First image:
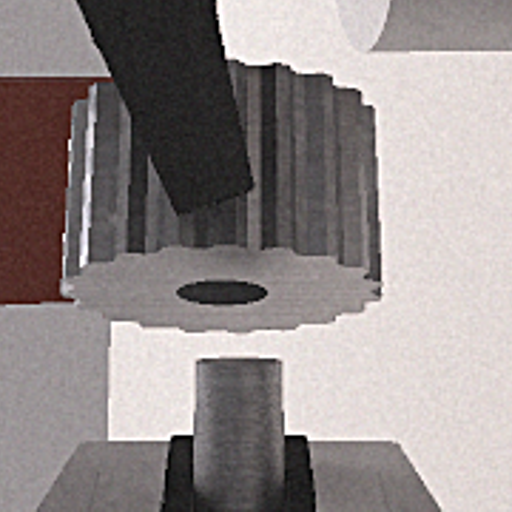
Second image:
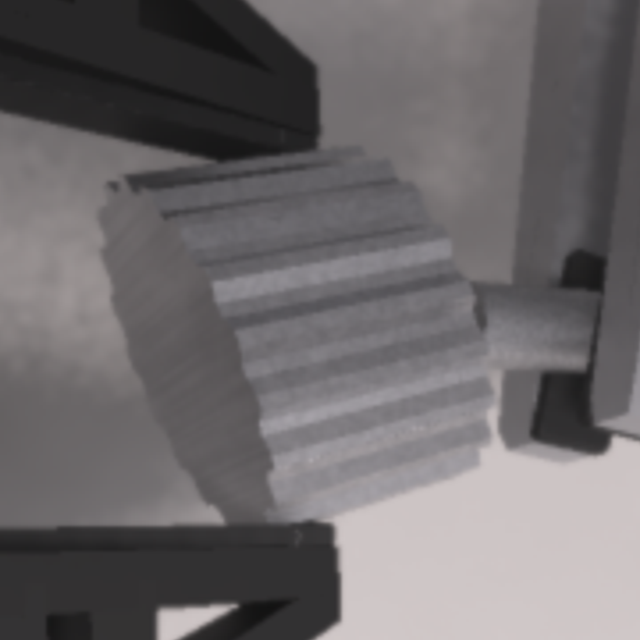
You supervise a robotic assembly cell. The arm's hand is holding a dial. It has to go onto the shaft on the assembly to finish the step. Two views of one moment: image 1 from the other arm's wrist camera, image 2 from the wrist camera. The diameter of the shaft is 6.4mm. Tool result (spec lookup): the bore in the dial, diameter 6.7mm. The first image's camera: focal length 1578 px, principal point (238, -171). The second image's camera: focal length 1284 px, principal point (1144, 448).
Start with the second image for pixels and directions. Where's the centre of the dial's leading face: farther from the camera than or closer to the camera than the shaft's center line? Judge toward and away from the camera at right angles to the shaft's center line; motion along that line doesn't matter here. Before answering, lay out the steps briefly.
The second image: leading end at (404, 316), shaft at (468, 324)
The first image: leading end at (222, 293), shaft at (238, 361)
Let g be the gap along the axis, d the offset away from the second image's camera, and s the offset downward in the second image
s ≈ -0.2 mm
In the second image it looks 4.0 mm out along the axis: 0.94 g + 0.35 d = 4.0
In the first image it looks -1.2 mm across the axis (right is positive): 0.98 d + 0.22 s = -1.2
Solving: g = 4.7 mm, d = -1.2 mm
Answer: Closer
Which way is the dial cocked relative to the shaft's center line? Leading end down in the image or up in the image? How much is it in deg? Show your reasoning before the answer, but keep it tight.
Leading end at (404, 316)
10 mm back along its center line: (243, 352)
If it were straight, that would be at (232, 304)
The difference has a component of 47.0 px down in the image
At about 15.7 px/mm, that's 47.0 / 15.7 = 3.0 mm
Its rear end leans asin(3.0 / 10) = 17° that way, so its leading end points up in the image
Answer: Up, 17°
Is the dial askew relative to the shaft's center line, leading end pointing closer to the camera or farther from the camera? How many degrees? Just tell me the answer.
Farther, 4°
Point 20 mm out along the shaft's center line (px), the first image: (238, 79)
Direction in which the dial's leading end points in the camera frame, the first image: [0.00, 0.85, -0.53]
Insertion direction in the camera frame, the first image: [0.00, 0.97, -0.24]
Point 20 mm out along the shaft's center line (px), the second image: (123, 301)
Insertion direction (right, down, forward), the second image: [0.67, 0.00, 0.74]
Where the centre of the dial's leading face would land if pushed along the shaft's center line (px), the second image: (475, 321)
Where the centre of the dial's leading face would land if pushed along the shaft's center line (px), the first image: (222, 360)
